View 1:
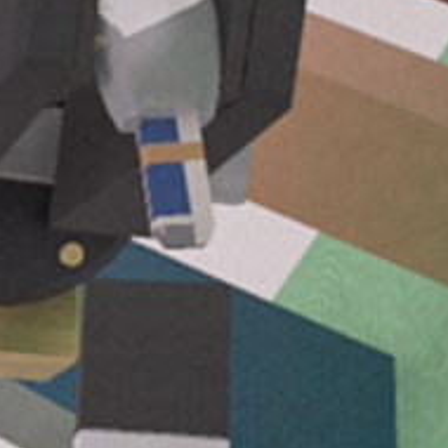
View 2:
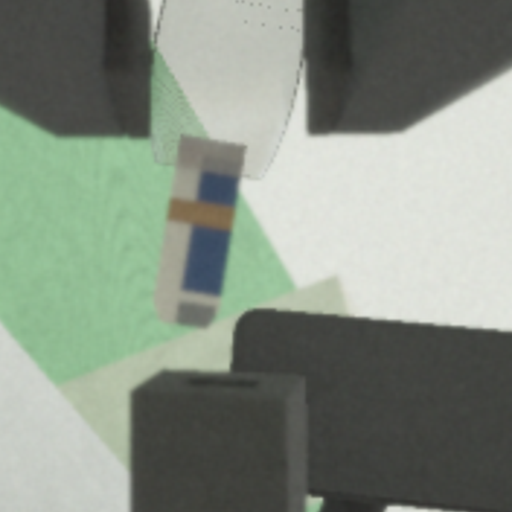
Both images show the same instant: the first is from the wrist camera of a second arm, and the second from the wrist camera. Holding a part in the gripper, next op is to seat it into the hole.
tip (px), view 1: (186, 247)
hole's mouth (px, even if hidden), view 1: (151, 292)
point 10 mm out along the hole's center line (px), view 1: (154, 205)
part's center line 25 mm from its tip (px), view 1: (153, 39)
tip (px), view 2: (183, 324)
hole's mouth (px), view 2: (220, 382)
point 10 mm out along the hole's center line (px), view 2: (219, 275)
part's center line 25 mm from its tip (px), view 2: (226, 64)
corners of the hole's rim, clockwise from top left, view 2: (178, 384), (187, 377), (261, 381), (254, 387)
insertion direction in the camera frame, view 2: [0.01, 1.00, -0.04]
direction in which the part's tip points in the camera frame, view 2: [-0.16, 0.99, -0.01]
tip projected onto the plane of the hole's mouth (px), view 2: (183, 380)
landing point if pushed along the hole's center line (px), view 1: (185, 294)

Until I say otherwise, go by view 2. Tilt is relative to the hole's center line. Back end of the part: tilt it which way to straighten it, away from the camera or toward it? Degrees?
Away from the camera, 2°

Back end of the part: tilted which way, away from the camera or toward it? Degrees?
Toward the camera, 2°

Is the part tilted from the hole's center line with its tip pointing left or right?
left

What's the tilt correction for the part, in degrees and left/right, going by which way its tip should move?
10° right

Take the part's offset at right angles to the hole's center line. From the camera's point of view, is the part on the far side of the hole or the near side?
The far side

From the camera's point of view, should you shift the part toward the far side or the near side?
The near side

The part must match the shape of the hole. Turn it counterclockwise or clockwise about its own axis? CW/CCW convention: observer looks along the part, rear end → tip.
clockwise

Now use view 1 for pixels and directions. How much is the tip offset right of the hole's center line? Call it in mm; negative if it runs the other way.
4

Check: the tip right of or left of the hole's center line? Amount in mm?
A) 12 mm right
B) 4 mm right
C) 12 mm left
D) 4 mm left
B

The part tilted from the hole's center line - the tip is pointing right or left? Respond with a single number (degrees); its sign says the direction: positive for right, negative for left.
10

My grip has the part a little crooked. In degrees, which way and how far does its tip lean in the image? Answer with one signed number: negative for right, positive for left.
-10°
